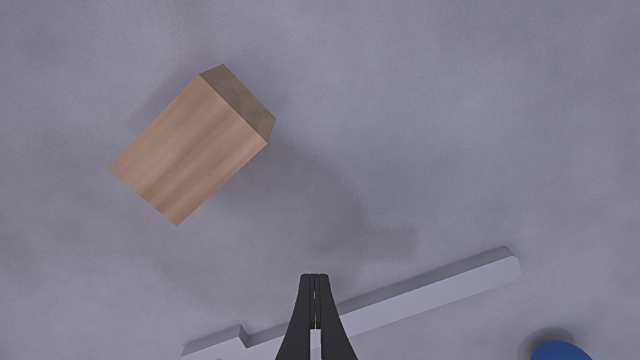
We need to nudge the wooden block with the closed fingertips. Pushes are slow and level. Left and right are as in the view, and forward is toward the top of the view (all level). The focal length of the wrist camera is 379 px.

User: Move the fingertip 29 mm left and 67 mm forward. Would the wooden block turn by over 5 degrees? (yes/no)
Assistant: yes

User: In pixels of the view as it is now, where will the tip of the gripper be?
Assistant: (236, 129)

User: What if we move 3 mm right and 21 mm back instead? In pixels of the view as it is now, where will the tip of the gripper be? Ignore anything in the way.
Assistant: (321, 313)

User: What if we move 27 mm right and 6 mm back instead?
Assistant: (373, 286)

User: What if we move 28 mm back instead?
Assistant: (314, 326)

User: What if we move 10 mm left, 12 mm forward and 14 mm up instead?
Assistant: (289, 274)
